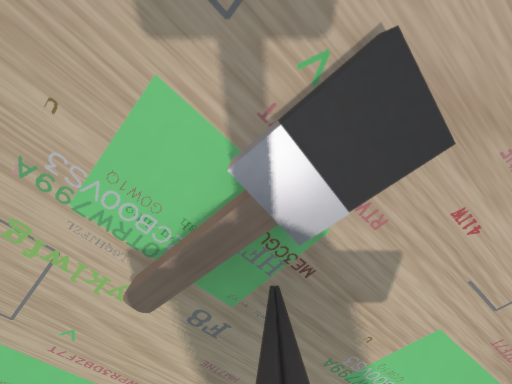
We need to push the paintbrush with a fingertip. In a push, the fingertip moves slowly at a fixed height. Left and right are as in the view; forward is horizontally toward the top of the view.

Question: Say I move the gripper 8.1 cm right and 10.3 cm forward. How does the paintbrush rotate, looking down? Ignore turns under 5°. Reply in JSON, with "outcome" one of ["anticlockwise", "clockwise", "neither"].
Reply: {"outcome": "neither"}
